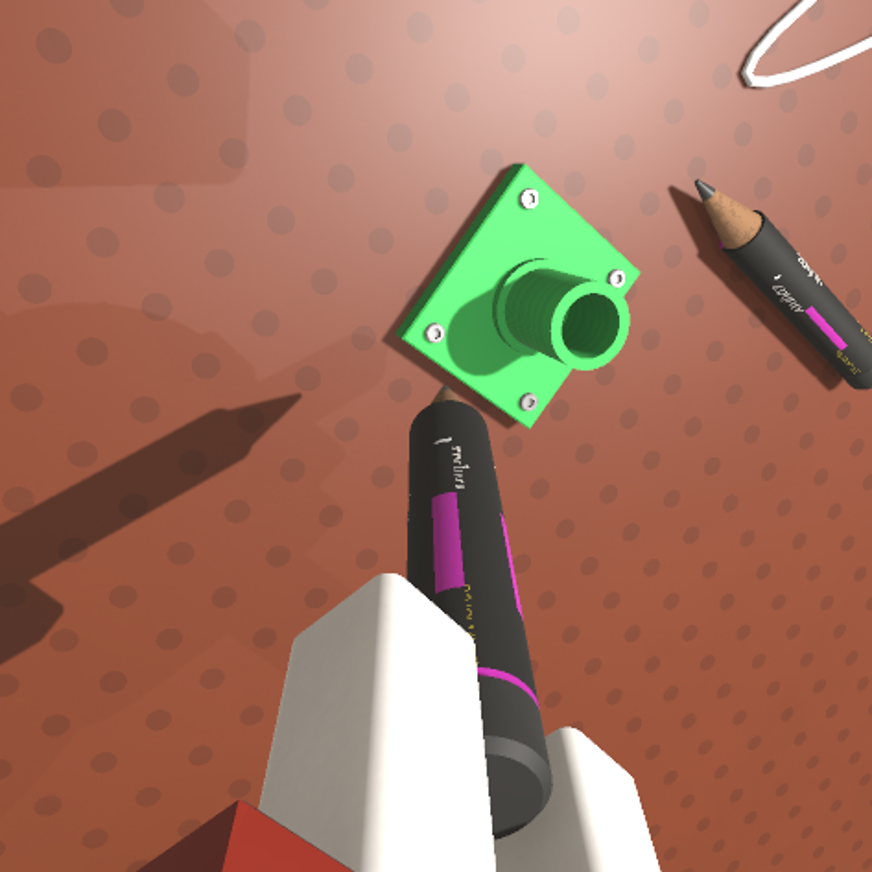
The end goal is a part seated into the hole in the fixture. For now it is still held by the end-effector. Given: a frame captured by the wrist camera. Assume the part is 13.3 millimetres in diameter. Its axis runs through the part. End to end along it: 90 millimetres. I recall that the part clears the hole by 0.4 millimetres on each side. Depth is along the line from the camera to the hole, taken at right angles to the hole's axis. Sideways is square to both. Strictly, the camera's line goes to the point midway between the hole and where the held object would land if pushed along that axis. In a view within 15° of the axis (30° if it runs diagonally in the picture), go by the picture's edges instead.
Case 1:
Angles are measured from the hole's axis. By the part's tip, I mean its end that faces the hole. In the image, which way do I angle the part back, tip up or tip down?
Tip down

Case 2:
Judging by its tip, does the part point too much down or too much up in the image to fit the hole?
up

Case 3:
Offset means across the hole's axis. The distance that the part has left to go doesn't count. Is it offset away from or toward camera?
Toward

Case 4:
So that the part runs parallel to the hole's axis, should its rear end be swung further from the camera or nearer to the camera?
further

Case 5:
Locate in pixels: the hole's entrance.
(590, 326)

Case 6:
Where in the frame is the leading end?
(444, 388)

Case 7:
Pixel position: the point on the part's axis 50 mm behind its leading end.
(457, 538)

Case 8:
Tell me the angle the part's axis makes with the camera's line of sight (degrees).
23.6°

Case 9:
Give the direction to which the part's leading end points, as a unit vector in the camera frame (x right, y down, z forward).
[-0.05, -0.44, 0.90]

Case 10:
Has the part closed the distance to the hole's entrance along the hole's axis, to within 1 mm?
no

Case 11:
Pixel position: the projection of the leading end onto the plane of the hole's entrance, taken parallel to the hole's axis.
(433, 379)
